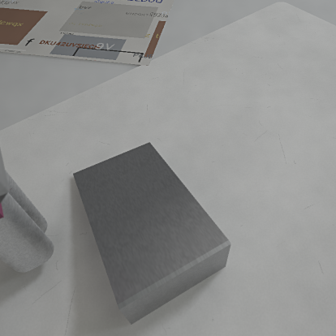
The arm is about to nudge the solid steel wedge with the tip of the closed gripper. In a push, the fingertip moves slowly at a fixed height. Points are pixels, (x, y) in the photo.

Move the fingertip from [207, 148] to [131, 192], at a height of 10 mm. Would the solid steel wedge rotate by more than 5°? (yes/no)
yes
